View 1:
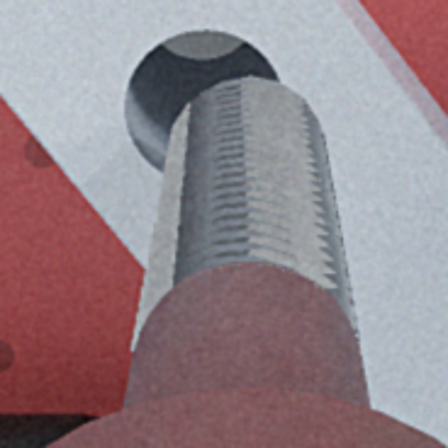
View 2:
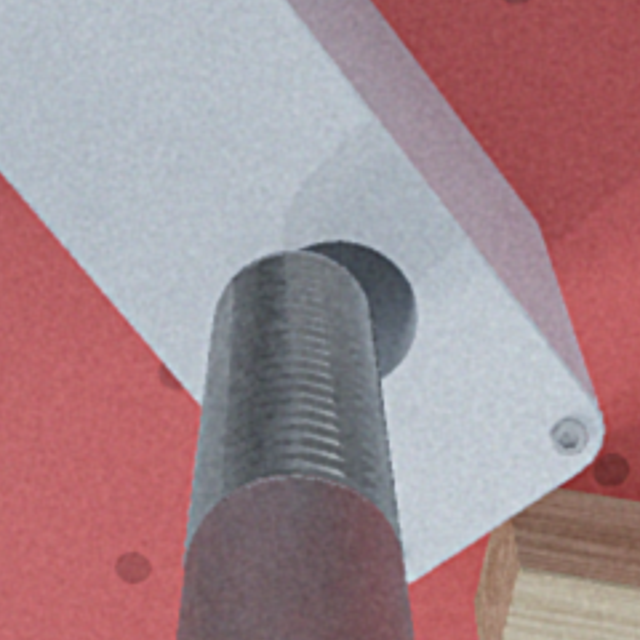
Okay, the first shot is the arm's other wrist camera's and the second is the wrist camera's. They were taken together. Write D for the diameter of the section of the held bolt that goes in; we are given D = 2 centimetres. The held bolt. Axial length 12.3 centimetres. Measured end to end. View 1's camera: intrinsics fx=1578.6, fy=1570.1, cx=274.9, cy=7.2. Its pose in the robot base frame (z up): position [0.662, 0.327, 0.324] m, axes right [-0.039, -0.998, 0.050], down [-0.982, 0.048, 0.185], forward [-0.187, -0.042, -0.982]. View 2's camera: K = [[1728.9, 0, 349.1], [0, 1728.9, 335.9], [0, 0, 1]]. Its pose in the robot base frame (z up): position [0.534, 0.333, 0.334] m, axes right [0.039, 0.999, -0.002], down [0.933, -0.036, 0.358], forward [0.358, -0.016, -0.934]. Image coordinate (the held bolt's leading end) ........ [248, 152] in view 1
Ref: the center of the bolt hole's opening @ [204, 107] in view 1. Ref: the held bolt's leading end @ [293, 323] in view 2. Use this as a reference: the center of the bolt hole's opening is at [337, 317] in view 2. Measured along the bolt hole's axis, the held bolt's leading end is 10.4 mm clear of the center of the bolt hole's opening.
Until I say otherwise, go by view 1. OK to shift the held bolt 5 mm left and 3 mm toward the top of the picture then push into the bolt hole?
Yes. It's already straight, so go ahead.
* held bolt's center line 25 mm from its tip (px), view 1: [248, 217]
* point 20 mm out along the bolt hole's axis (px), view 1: [205, 149]
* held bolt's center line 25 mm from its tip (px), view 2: [293, 401]
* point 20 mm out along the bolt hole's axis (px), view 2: [335, 376]
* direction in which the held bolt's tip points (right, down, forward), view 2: [-0.03, -0.35, 0.94]
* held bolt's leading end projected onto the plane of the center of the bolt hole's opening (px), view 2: [296, 295]
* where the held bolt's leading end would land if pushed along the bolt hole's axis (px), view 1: [245, 130]
